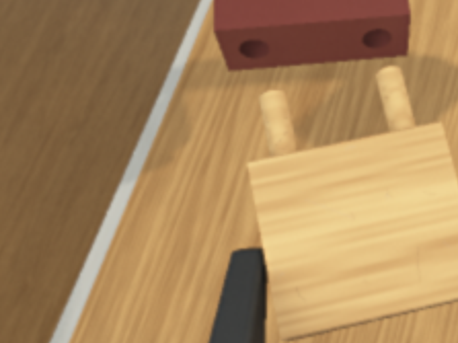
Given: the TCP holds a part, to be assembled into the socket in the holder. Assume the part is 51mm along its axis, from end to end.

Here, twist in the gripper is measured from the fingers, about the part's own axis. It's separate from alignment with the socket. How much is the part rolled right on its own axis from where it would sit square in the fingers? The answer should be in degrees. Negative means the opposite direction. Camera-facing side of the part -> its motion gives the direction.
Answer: +2

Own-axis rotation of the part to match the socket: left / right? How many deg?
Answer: 0°

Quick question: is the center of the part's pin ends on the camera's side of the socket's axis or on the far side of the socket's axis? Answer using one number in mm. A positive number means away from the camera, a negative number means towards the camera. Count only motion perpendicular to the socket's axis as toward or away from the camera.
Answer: +7

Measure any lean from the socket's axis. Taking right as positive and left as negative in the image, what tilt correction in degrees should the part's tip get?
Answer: 7°

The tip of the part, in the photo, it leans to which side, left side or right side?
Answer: left

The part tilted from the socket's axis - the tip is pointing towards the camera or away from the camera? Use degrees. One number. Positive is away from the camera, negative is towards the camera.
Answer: -10

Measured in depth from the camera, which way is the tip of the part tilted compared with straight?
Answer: Toward the camera

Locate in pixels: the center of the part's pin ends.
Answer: (330, 82)

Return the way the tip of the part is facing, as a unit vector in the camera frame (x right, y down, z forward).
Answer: [-0.23, -0.95, 0.23]

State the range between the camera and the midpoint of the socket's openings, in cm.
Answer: 13.0 cm

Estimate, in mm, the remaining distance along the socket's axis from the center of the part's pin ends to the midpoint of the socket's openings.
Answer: 5 mm

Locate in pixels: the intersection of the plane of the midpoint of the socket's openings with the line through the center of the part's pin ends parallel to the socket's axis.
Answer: (328, 63)
